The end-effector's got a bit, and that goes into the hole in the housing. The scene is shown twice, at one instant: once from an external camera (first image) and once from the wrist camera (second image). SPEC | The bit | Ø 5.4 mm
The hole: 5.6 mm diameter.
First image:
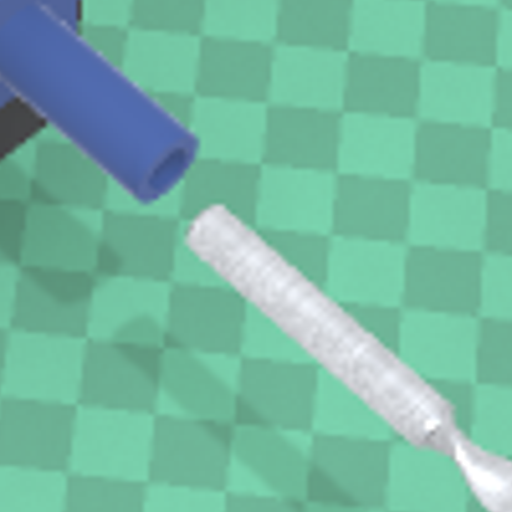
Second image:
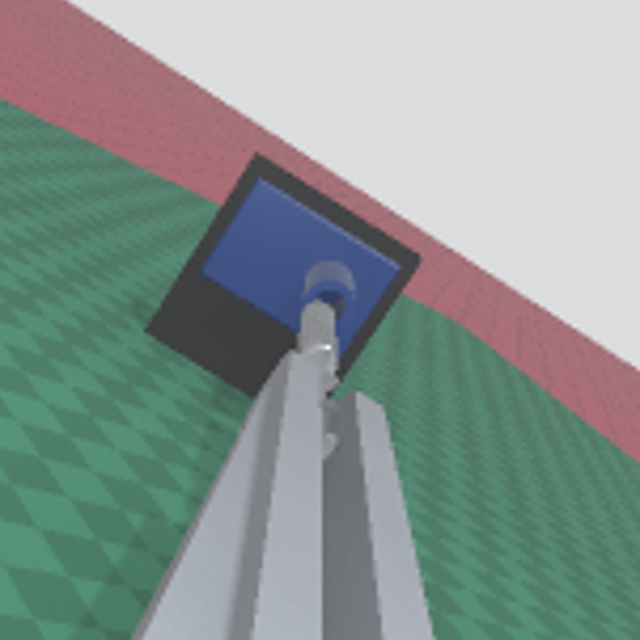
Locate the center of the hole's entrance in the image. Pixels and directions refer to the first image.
(167, 169)

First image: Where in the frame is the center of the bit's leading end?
(201, 222)

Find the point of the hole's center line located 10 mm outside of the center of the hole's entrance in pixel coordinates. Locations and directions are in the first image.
(236, 229)

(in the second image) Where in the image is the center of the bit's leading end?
(317, 317)

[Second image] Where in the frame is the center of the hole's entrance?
(329, 306)

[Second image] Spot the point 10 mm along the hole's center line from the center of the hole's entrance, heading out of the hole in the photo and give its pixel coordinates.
(330, 317)

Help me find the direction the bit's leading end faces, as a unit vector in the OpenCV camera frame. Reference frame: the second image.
[0.05, -0.19, 0.98]

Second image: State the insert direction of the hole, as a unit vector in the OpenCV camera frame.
[0.05, -0.19, 0.98]

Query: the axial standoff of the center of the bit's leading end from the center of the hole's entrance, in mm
6.3 mm

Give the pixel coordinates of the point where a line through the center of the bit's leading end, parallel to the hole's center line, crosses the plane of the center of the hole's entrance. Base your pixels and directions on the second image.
(318, 310)

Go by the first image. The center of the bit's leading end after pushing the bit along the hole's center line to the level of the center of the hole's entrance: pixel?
(158, 184)

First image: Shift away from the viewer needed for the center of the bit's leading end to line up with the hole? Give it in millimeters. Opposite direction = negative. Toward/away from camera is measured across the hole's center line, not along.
-0.8
